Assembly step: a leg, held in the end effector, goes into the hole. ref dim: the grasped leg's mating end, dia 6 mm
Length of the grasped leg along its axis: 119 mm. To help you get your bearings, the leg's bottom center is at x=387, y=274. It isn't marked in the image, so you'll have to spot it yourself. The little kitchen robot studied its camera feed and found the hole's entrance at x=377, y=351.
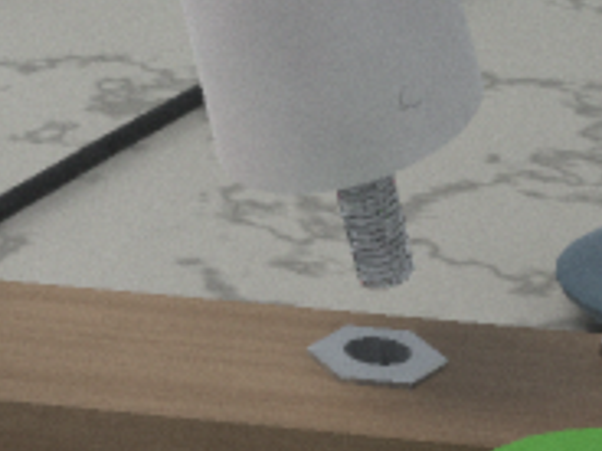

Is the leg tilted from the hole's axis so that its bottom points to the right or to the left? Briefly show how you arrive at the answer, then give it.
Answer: Bottom at x=387, y=274
20 mm back along its center line: x=344, y=103
If it were straight, that would be at x=413, y=81
The difference has a component of 64.9 px to the left
At about 10.39 px/mm, that's 64.9 / 10.39 = 6.2 mm
Its upper end leans asin(6.2 / 20) = 18° that way, so its bottom points to the right
Answer: right

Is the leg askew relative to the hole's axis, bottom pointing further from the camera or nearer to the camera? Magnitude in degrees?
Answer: 12 deg further

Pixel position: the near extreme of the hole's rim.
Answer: x=375, y=364

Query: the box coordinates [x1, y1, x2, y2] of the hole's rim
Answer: [343, 337, 411, 365]

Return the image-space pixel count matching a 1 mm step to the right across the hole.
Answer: 9.7

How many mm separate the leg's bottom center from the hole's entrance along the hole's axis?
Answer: 7.7 mm

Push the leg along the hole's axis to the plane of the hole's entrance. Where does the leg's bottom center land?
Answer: x=377, y=343
